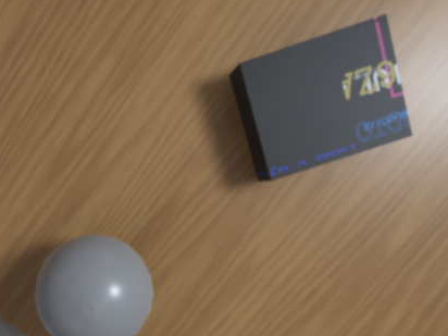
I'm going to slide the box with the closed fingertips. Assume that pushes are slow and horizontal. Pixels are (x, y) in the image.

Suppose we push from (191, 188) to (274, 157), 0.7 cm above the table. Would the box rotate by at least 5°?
Yes.
